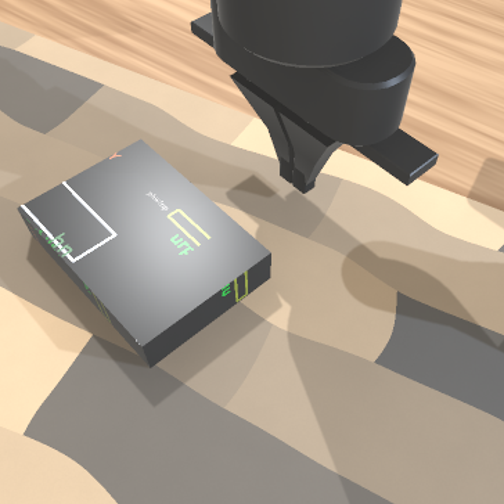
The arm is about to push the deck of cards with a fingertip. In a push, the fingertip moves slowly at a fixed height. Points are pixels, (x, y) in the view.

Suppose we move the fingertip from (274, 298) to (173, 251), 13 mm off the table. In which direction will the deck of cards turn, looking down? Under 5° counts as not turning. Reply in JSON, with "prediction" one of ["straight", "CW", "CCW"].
{"prediction": "straight"}
